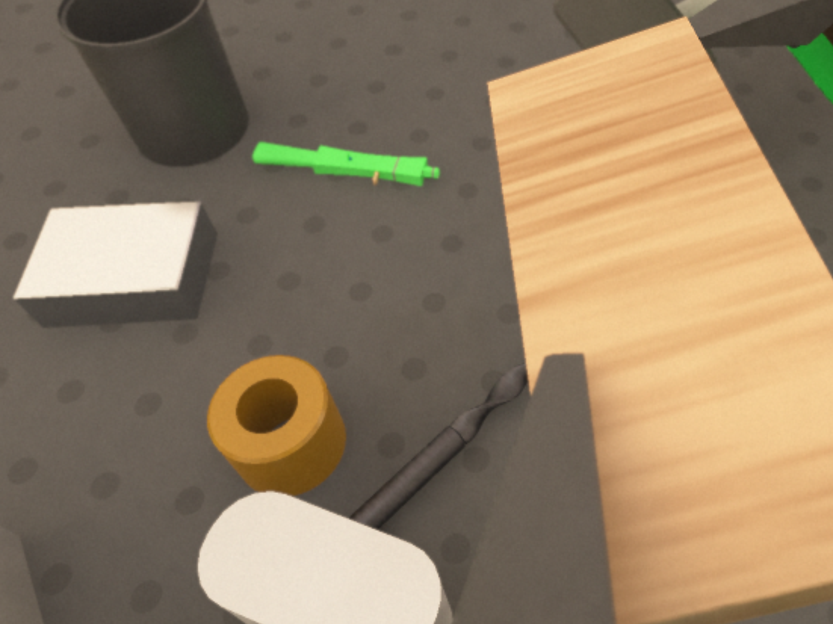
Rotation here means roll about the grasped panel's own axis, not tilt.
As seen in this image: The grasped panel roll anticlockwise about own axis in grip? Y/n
yes

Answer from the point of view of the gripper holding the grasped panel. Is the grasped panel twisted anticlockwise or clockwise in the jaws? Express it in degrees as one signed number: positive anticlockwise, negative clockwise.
+16

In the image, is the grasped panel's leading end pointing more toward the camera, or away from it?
away
